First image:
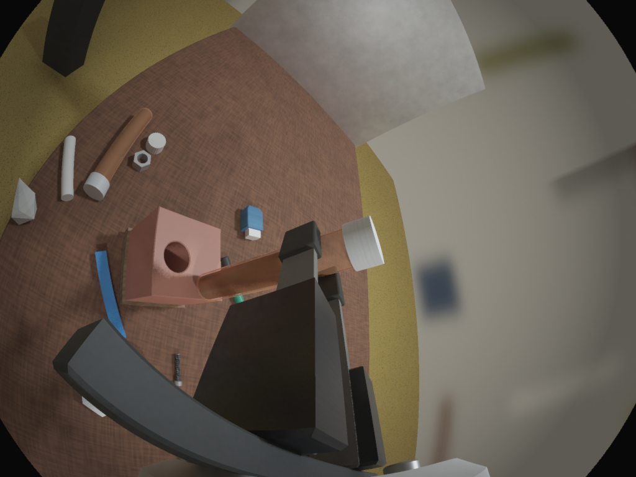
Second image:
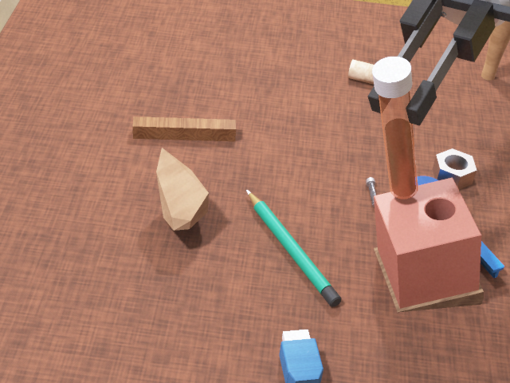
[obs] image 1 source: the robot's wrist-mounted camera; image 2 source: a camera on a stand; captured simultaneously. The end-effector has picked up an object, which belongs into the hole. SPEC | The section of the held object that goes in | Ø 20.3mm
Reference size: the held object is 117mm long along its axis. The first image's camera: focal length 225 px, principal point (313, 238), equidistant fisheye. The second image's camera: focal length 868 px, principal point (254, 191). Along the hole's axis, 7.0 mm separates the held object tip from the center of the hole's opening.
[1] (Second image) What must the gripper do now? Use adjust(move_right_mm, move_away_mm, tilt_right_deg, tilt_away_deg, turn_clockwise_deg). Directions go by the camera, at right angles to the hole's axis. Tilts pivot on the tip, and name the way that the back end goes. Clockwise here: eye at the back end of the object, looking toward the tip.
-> adjust(25.4, -13.4, 2, 4, 0)
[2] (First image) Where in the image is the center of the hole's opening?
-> (177, 256)
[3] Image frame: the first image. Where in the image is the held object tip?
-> (206, 287)
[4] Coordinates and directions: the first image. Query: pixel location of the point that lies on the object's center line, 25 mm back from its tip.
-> (230, 281)
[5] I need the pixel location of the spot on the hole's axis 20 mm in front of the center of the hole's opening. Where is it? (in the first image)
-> (192, 250)
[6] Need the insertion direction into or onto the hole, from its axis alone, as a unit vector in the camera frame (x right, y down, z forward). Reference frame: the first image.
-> [-0.89, 0.25, 0.38]
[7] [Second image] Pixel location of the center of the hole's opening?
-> (440, 208)
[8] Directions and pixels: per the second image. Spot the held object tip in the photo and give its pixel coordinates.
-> (404, 189)
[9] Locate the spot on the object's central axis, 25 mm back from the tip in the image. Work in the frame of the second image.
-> (401, 166)
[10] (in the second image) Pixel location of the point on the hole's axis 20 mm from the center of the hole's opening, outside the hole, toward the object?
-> (440, 189)
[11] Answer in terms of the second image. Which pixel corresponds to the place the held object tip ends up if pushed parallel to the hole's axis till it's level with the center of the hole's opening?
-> (404, 196)
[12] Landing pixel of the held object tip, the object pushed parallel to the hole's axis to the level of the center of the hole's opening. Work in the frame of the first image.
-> (200, 288)
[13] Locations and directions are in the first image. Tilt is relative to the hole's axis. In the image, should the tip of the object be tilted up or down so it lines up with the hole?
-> up
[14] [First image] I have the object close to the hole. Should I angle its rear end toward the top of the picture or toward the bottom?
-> Bottom
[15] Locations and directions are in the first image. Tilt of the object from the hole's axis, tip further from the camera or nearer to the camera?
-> nearer
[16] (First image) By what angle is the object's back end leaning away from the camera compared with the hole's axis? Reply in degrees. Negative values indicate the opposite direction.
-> 4.1
